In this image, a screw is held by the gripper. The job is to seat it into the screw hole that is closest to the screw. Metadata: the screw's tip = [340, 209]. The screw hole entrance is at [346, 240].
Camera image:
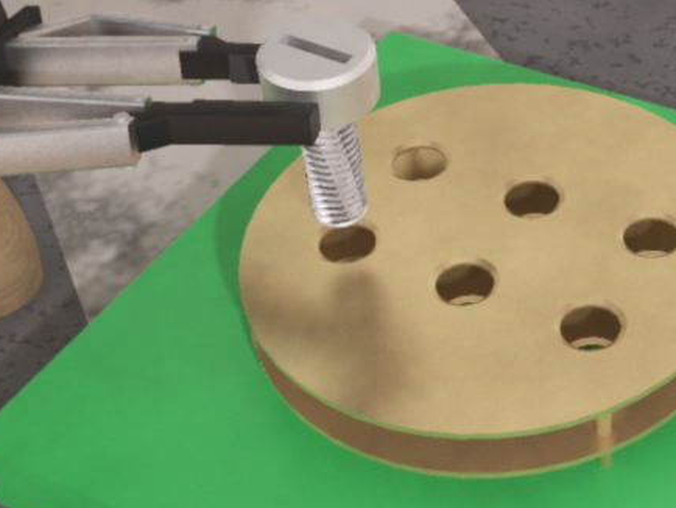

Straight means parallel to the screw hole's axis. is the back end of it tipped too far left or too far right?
right

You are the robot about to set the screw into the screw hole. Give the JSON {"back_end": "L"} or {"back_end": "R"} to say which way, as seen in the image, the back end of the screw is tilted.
{"back_end": "R"}

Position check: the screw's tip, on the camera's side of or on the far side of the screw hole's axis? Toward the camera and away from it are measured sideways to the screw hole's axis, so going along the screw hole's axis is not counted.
Camera's side

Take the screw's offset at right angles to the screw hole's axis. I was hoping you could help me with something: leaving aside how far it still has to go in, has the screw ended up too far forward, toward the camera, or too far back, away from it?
forward

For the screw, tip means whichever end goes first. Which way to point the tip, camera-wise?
Toward the camera.

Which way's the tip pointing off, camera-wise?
Away from the camera.

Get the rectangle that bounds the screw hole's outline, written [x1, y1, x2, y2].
[317, 220, 375, 260]

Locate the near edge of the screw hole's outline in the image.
[350, 259]

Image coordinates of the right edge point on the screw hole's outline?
[375, 234]

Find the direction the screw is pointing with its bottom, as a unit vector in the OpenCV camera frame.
[0.00, 0.73, 0.68]

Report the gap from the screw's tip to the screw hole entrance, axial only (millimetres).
19

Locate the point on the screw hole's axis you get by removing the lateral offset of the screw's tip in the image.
[339, 201]

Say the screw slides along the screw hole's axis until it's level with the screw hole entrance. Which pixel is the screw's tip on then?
[347, 248]
